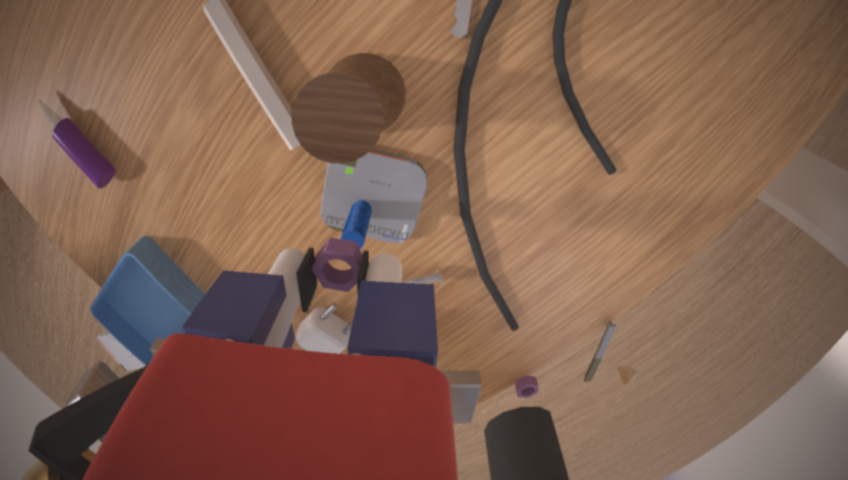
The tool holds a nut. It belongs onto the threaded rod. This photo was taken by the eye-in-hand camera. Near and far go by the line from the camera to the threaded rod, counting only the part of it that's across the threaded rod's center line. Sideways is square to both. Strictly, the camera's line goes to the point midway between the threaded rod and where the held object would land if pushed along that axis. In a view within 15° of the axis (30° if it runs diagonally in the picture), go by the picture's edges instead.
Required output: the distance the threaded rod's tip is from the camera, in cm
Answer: 17.4 cm

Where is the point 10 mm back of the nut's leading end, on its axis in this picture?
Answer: [337, 272]

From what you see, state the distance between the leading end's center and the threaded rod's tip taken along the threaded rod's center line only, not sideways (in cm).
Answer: 1.85 cm

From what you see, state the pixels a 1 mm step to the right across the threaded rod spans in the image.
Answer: 2.1

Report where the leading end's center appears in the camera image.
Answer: [341, 258]

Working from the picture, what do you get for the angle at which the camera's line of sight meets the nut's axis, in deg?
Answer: 37°

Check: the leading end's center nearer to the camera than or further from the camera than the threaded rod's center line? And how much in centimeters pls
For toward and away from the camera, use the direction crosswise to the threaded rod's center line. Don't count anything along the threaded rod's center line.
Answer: Nearer, 0.19 cm

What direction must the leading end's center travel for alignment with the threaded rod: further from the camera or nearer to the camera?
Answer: Further

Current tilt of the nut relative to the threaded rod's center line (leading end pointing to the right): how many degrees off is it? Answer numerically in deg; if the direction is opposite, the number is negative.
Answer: -1

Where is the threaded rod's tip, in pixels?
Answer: [351, 241]

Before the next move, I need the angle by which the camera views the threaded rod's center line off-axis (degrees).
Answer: 32°

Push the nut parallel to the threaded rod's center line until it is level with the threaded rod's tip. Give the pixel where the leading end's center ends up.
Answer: [348, 236]

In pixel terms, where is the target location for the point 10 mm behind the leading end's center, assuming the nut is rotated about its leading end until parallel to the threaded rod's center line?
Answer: [337, 271]

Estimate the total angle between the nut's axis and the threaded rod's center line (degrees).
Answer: 2°
